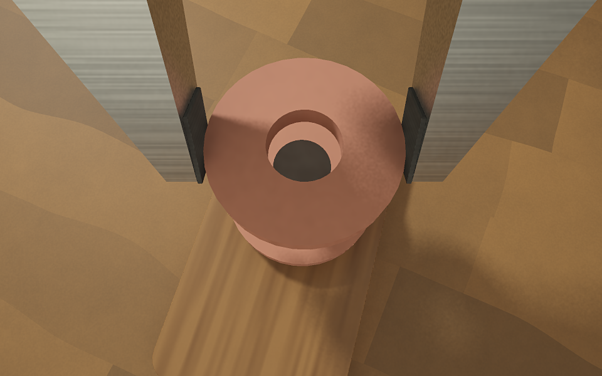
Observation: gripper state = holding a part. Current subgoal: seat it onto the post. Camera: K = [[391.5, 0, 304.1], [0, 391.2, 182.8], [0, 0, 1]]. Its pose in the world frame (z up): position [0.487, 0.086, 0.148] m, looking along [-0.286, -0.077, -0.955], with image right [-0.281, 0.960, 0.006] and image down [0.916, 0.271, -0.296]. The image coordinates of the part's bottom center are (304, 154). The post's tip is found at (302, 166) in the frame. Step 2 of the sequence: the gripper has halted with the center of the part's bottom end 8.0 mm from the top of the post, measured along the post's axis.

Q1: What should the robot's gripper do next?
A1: It's lined up and straight, so guide it straight on.
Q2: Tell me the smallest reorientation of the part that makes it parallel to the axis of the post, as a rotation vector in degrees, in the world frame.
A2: [0, 0, 0]
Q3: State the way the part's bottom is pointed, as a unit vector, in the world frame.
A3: [0.00, 0.01, -1.00]
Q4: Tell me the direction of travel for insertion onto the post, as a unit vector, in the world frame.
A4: [0.00, 0.00, -1.00]
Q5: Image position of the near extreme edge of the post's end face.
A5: (301, 194)
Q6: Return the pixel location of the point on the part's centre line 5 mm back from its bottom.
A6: (304, 148)
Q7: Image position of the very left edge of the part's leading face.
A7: (210, 154)
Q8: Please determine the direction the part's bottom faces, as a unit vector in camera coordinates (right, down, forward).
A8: [0.00, 0.30, 0.96]
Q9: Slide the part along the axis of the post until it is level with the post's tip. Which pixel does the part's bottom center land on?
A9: (304, 164)
